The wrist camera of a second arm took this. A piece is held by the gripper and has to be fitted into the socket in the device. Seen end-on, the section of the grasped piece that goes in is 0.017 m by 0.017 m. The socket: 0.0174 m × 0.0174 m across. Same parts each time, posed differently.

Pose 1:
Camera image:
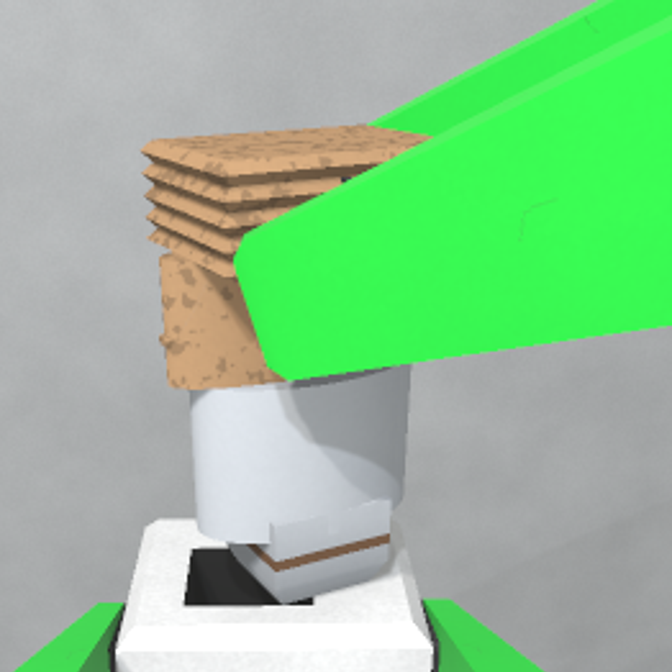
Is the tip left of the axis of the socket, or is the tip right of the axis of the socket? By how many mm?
right, 7.4 mm

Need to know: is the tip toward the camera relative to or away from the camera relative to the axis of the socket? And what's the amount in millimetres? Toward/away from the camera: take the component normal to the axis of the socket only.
away, 0.1 mm

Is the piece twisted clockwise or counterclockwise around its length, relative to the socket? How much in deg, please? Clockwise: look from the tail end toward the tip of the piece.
counterclockwise, 26°

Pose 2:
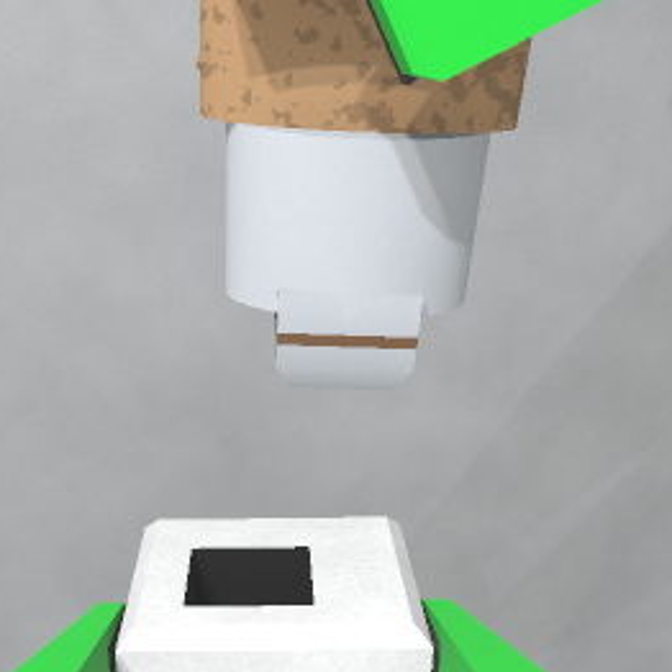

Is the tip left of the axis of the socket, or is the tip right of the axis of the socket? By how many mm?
right, 12.2 mm

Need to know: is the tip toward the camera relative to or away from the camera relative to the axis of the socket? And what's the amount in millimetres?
away, 6.7 mm

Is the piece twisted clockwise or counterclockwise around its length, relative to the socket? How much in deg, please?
0°

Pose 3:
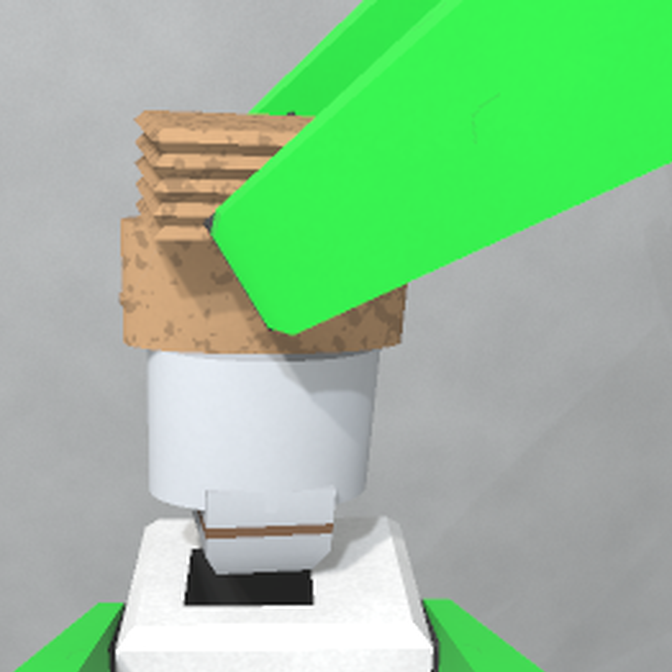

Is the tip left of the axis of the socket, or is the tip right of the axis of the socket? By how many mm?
right, 1.0 mm

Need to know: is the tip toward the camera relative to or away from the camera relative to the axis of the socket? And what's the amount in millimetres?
away, 4.0 mm

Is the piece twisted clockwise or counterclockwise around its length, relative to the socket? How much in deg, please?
counterclockwise, 11°

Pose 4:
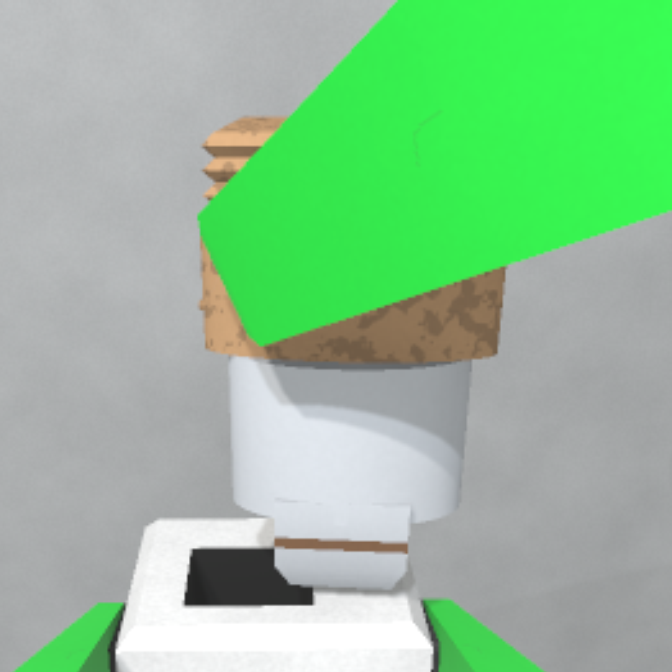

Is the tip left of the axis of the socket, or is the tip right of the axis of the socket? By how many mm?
right, 13.0 mm

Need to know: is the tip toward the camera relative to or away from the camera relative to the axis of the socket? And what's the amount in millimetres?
toward, 0.5 mm

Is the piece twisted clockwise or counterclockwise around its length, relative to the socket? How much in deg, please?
clockwise, 7°

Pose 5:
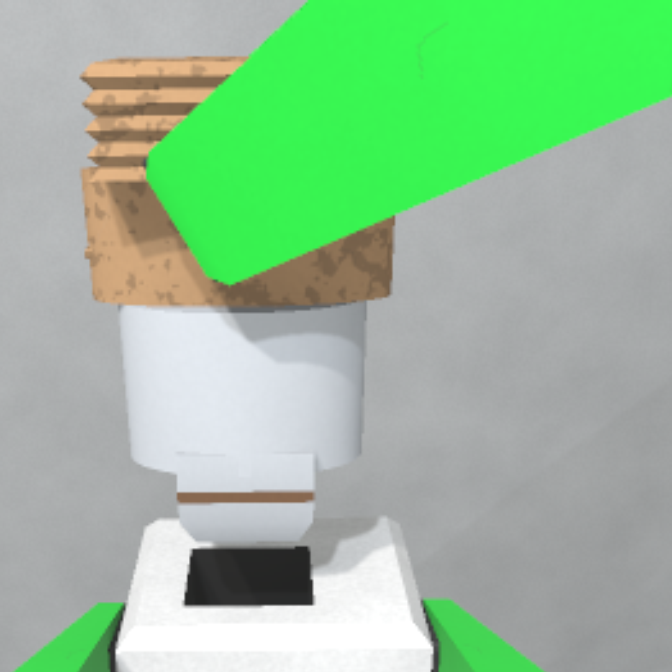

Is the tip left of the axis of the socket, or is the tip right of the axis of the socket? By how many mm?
0.0 mm

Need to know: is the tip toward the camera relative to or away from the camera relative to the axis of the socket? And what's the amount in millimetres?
0.0 mm

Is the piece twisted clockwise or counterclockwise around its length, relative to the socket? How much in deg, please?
0°

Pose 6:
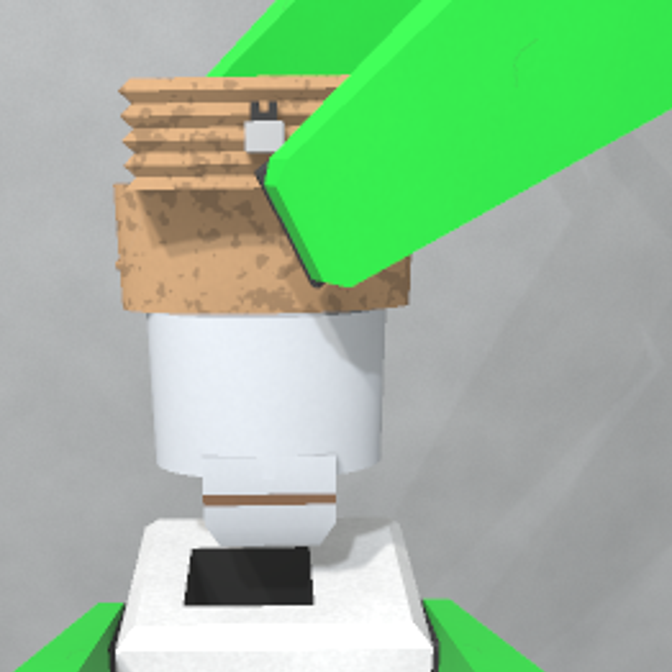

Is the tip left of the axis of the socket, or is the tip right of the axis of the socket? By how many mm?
right, 2.9 mm

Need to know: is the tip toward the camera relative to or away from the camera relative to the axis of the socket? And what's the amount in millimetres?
away, 2.3 mm

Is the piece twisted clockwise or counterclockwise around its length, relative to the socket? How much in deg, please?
counterclockwise, 1°

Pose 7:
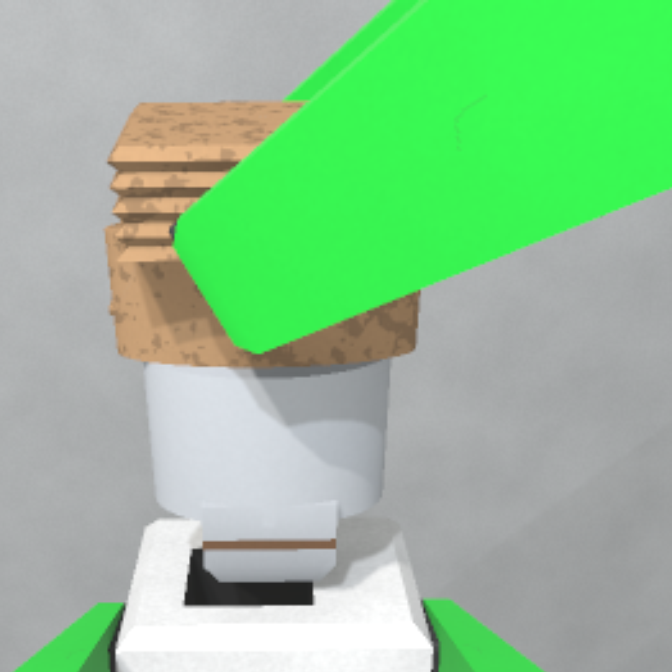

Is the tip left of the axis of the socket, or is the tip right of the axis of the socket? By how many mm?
right, 2.9 mm

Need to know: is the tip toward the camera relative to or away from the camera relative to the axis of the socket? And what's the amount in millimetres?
away, 0.2 mm

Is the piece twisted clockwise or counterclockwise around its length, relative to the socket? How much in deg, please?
0°

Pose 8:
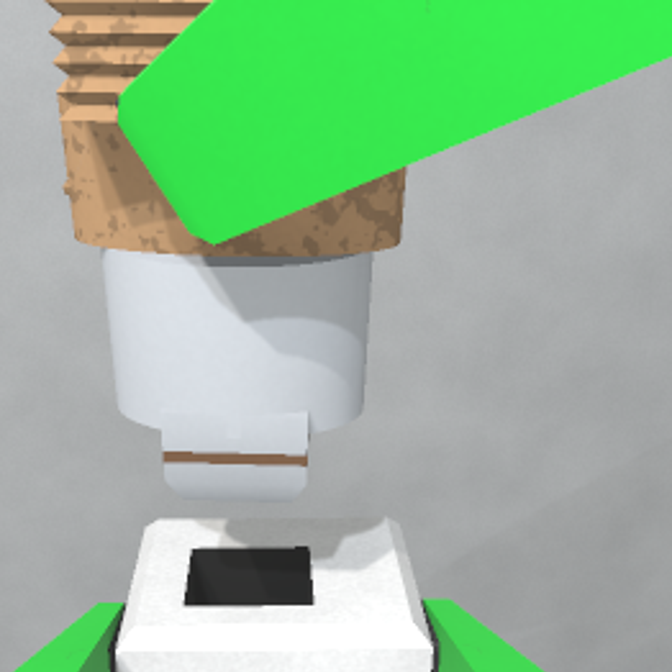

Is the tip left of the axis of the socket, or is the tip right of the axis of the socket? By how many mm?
left, 0.7 mm

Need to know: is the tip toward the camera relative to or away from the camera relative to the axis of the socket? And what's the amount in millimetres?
toward, 3.4 mm

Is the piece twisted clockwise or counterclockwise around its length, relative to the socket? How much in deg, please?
clockwise, 3°
